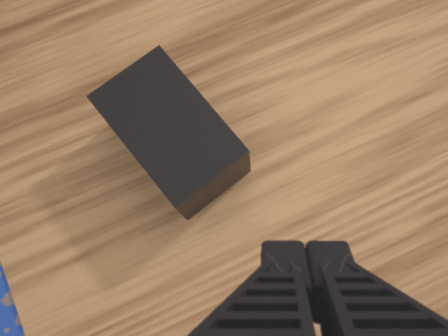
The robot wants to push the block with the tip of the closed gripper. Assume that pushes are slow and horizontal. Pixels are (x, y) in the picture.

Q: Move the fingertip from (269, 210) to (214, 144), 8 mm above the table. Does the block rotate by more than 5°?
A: Yes
